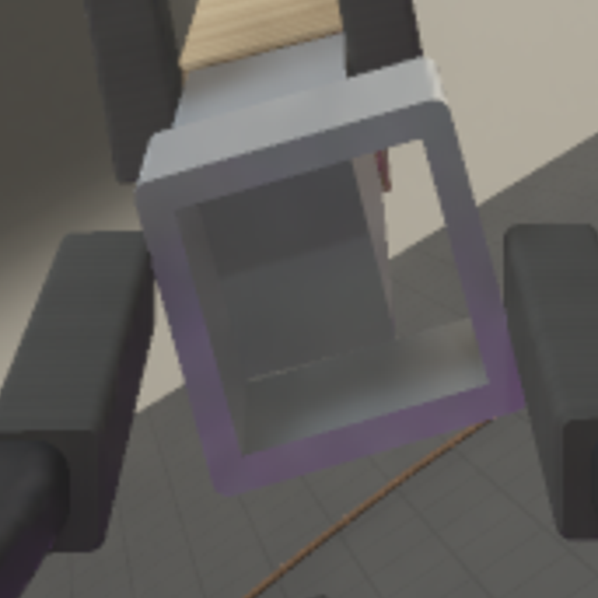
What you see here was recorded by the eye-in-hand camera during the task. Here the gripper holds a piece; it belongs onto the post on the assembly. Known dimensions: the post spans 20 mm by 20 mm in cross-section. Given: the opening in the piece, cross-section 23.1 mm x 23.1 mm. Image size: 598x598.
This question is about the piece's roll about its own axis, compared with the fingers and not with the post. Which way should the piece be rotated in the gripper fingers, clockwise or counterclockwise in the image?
Clockwise
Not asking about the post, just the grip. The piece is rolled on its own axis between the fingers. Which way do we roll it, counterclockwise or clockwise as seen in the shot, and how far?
Clockwise, 15°
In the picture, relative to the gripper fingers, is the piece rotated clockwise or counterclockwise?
It's rotated counterclockwise.
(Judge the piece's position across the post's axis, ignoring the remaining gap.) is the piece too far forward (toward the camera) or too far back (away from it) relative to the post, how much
too far forward, 4.0 mm
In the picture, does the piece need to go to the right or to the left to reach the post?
It needs to go to the left.
